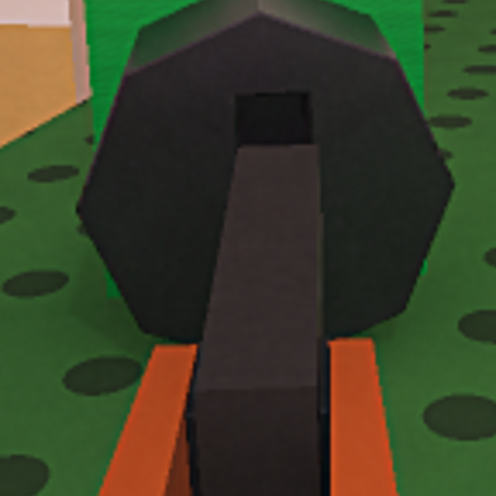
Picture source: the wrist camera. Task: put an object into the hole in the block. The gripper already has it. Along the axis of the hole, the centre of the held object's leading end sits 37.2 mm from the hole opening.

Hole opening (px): (275, 146)
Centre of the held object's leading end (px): (280, 200)
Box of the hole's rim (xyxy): [236, 94, 312, 197]
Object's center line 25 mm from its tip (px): (276, 256)
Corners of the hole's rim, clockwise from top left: (236, 98), (308, 94), (312, 193), (241, 197)
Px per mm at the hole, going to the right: 4.1
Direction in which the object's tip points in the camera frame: [-0.02, -0.28, 0.96]
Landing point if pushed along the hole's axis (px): (274, 146)

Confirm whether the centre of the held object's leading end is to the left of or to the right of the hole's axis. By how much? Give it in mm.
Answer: 0.2 mm left

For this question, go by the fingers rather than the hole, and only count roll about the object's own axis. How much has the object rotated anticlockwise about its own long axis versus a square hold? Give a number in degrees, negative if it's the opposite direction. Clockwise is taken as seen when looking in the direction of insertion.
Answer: 0

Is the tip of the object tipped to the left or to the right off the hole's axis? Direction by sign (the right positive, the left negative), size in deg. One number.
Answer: 5

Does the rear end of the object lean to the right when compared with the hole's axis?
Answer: No

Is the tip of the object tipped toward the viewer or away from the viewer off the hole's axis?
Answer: Toward

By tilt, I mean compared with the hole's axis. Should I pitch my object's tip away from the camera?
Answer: Yes.

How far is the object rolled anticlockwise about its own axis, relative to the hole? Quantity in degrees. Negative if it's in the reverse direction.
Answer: 0
